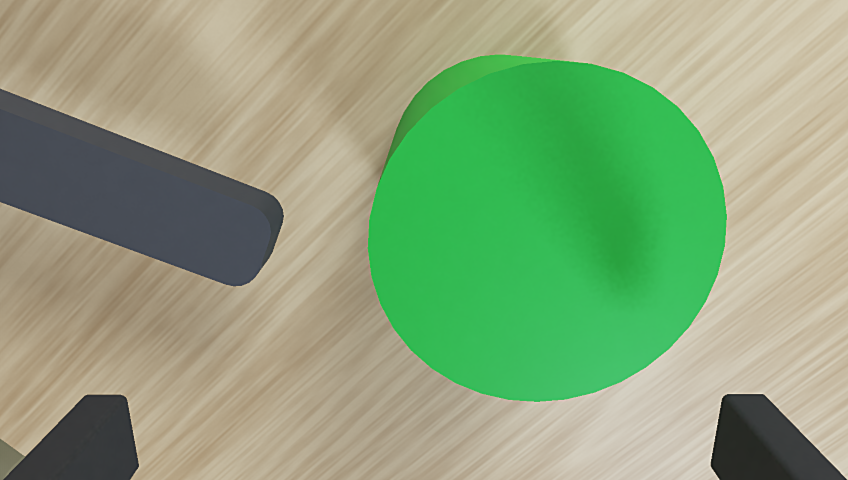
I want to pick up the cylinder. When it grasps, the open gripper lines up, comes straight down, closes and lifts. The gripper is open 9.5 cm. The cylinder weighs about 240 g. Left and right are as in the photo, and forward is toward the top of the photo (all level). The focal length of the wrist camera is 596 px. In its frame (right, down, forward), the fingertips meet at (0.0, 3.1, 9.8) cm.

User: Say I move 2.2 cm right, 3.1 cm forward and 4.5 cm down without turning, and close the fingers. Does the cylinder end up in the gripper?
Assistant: Yes.
